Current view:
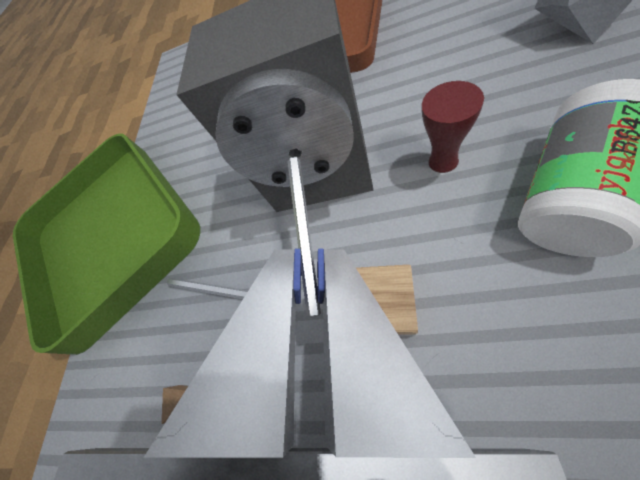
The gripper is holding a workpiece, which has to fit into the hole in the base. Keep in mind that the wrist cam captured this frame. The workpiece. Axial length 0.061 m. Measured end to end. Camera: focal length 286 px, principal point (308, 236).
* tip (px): (293, 159)
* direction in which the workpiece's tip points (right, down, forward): [-0.13, -0.96, 0.25]
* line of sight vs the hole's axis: 47 deg
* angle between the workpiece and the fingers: 20 deg
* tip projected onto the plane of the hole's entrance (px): (293, 153)
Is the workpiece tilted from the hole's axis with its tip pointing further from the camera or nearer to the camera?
nearer
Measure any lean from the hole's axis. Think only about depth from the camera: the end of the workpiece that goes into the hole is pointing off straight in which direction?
Toward the camera
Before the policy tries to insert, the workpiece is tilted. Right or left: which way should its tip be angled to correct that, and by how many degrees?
Right, 5 degrees
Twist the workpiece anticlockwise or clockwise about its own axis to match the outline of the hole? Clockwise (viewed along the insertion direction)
anticlockwise
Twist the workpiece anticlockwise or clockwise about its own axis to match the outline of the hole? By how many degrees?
18 deg anticlockwise
